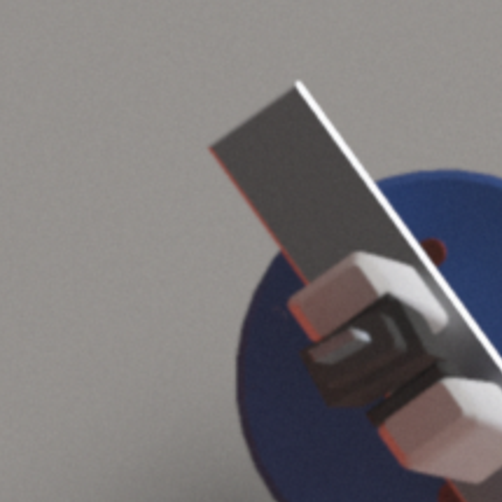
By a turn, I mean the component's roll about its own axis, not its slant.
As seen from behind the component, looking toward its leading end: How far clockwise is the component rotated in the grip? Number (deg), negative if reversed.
-7.5
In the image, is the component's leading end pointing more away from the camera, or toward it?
toward
